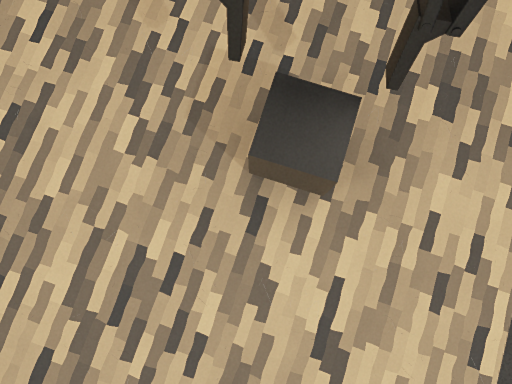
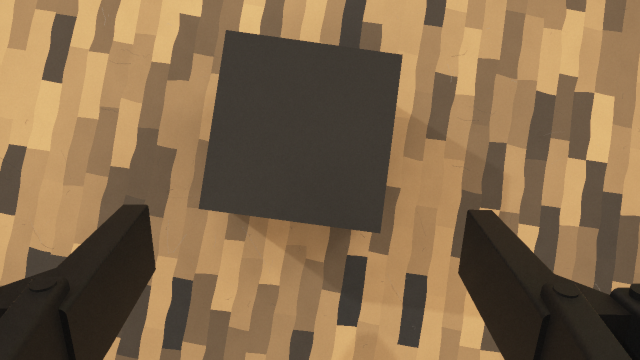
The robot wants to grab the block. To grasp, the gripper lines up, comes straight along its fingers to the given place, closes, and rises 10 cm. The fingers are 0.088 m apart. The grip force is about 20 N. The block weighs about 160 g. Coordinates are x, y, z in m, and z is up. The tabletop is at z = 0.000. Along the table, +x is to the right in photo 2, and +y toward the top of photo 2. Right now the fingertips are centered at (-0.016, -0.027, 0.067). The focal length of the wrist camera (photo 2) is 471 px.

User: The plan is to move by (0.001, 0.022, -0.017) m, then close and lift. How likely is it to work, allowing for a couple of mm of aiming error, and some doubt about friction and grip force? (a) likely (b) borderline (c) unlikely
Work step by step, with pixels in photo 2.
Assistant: Open fingertips: (173, 165) and (445, 170)
Their height above the table: 0.050 m
Way in: clear.
The fingers overlap it by 0.008 m from their tips.
Width at the pads: 0.058 m
Once gripped, the pads press on it about 5° from head-on.
Weight: about 160 g
Center of mass: (303, 142)
The pads can hold that.
Answer: a
